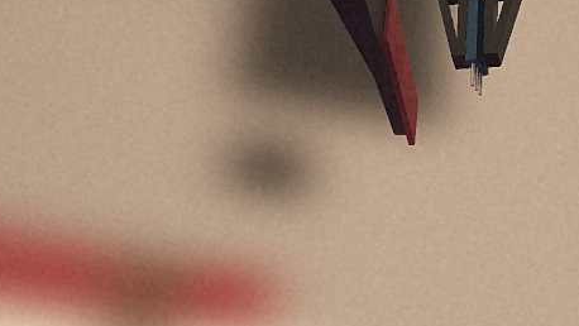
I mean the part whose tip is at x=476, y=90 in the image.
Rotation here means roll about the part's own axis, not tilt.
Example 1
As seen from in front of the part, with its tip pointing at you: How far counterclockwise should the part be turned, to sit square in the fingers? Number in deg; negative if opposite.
-16
